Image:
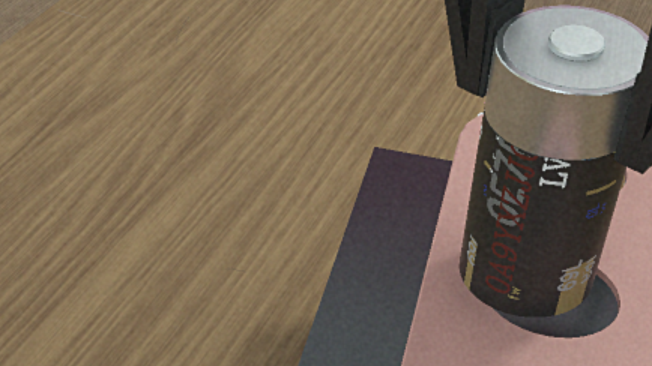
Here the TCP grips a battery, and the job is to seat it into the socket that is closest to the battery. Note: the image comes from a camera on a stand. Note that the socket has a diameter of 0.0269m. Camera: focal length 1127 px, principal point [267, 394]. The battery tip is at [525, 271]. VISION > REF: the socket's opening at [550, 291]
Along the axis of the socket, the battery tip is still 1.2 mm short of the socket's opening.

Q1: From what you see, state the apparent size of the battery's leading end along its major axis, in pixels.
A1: 134 px
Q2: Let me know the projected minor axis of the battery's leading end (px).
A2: 89 px
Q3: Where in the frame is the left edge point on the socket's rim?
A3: [483, 274]
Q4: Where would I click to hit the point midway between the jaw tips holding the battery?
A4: [560, 116]
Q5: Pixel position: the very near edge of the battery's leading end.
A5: [512, 316]
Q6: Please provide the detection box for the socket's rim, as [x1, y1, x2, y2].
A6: [481, 248, 620, 337]
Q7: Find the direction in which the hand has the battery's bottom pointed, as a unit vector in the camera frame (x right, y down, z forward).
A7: [0.01, 0.65, 0.76]
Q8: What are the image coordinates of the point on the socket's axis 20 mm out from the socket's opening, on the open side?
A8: [575, 207]
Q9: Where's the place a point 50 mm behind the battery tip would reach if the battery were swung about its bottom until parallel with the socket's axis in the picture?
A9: [589, 35]
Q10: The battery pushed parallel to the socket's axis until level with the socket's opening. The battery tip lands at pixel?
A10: [524, 276]
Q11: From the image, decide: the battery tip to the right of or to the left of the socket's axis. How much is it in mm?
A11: Left, 5.6 mm
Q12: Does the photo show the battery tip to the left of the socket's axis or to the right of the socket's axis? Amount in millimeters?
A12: Left, 5.6 mm
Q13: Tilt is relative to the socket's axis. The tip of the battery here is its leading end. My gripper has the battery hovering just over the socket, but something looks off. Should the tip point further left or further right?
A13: Further left.
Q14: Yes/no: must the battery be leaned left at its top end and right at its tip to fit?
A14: no
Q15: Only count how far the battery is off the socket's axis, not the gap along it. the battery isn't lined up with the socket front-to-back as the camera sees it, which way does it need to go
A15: forward, toward the camera
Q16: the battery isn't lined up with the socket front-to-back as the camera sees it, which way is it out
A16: back, away from the camera
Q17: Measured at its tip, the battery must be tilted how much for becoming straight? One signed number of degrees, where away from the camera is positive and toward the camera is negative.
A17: -5°
